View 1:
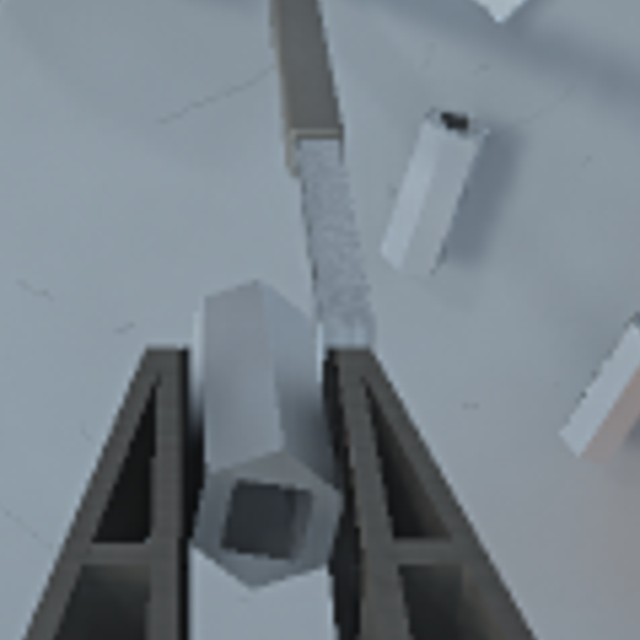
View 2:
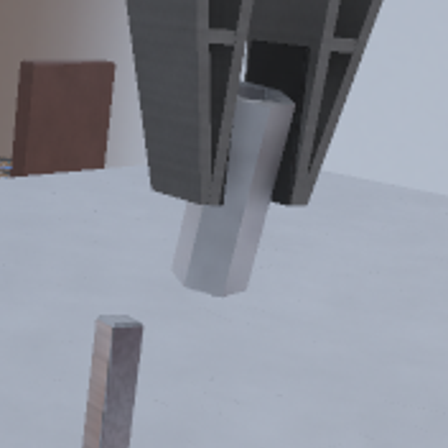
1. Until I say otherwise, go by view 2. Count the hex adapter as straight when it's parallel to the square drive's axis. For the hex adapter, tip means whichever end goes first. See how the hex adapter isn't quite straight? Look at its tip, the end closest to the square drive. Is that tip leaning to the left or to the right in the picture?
Left
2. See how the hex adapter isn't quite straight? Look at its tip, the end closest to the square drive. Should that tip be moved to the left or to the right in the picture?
Right
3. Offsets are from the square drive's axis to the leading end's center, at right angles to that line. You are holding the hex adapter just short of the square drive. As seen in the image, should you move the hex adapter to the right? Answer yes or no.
No
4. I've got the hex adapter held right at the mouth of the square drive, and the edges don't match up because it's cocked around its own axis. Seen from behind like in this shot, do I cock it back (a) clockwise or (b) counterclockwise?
b
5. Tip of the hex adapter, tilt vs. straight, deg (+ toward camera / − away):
-10°
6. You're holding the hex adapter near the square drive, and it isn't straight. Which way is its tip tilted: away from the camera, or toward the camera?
away
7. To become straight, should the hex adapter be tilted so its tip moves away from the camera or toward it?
It should be tilted so its tip moves toward the camera.
